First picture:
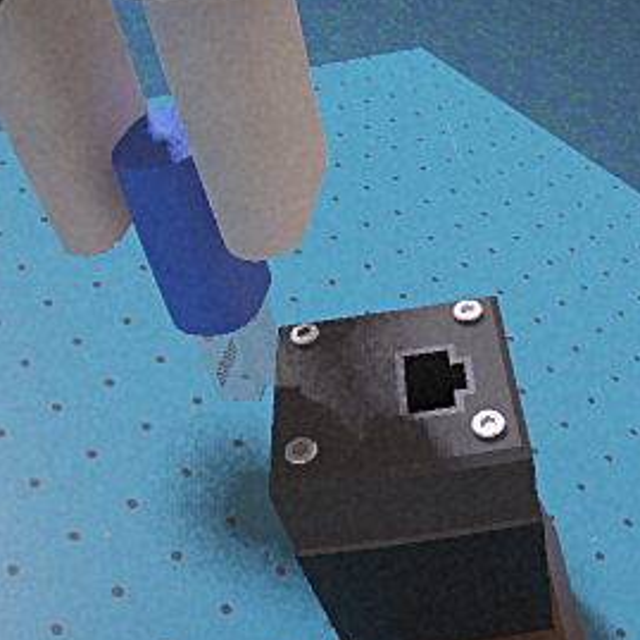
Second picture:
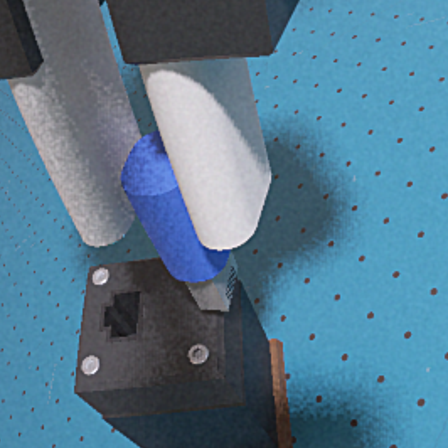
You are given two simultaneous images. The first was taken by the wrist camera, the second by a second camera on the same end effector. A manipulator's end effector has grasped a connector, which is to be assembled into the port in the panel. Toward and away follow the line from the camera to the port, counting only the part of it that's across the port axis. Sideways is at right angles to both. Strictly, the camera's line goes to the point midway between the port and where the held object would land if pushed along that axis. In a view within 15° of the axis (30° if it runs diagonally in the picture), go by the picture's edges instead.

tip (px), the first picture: [250, 373]
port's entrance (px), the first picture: [428, 381]
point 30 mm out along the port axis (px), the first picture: [398, 224]
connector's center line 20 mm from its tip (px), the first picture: [212, 270]
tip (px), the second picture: [219, 288]
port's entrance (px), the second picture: [125, 314]
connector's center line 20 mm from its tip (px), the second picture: [193, 235]
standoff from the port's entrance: 6.5 mm
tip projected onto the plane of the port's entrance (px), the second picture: [227, 302]
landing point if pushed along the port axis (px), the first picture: [262, 402]
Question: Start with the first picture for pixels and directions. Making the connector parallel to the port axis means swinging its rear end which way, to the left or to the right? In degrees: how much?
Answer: 0°
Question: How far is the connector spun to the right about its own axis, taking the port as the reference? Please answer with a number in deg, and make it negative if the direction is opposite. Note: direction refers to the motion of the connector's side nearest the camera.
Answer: -12
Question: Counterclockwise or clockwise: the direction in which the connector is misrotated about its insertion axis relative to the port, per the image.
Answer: clockwise
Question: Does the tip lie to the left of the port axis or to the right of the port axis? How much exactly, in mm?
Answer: 25.9 mm left
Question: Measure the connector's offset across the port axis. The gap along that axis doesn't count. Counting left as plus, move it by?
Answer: -25.9 mm
